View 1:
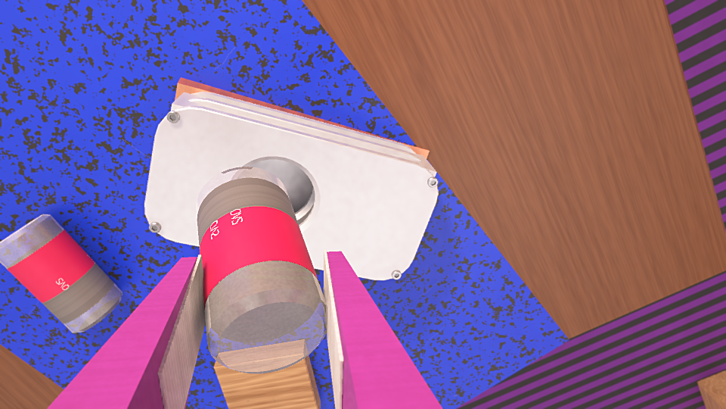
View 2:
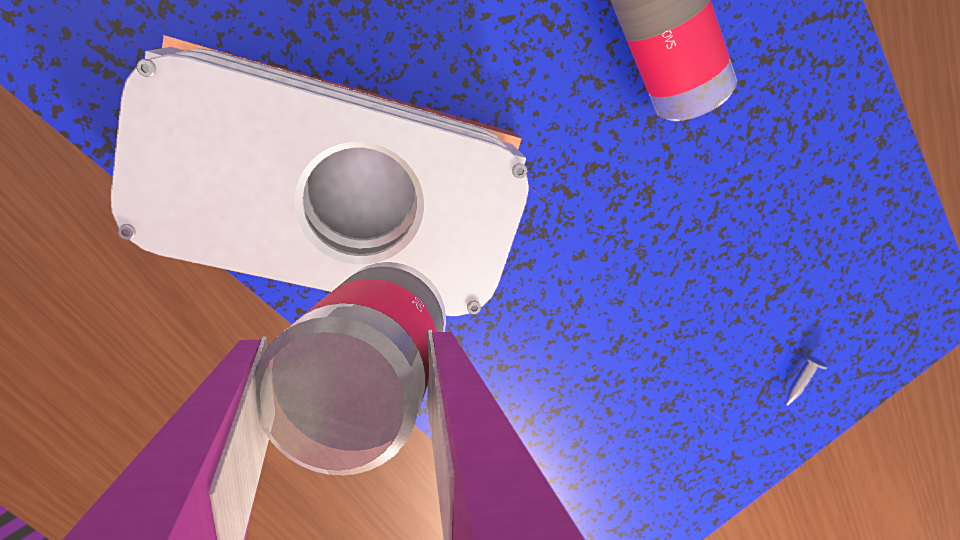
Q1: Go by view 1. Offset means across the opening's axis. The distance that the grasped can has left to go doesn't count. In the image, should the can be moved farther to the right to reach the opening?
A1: Yes
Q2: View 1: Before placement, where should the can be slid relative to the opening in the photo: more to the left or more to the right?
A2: It should be slid more to the right.
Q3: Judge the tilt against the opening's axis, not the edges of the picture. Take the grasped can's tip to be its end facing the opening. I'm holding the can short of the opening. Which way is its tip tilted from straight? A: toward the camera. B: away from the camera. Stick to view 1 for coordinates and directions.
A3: A
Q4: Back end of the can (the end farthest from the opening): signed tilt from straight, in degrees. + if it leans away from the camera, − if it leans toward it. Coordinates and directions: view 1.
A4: 10.0°
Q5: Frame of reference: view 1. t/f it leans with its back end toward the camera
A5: false
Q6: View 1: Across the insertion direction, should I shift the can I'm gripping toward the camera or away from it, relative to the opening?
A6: I should shift it away from the camera.
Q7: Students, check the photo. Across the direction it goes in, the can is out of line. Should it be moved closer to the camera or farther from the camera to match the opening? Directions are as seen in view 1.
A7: Farther
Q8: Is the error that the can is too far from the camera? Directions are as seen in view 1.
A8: No
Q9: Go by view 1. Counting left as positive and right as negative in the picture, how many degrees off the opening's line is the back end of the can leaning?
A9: -12.6°
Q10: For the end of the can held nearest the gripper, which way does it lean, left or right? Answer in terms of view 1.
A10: right
